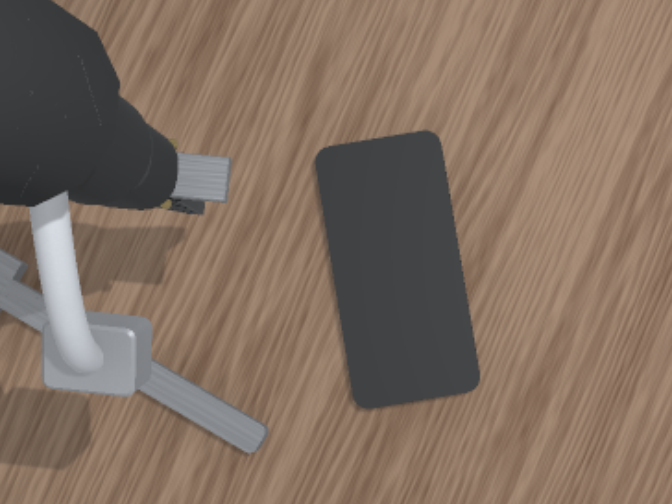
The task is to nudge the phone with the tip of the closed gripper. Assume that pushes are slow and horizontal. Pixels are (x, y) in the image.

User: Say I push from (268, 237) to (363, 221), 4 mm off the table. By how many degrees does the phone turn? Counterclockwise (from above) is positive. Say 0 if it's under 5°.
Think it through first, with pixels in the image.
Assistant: In the image, it goes mostly right.
The center of mass is at (397, 269).
The push's line passes above the center of mass.
Pushing right, above the center of mass, turns it clockwise.
Answer: -15
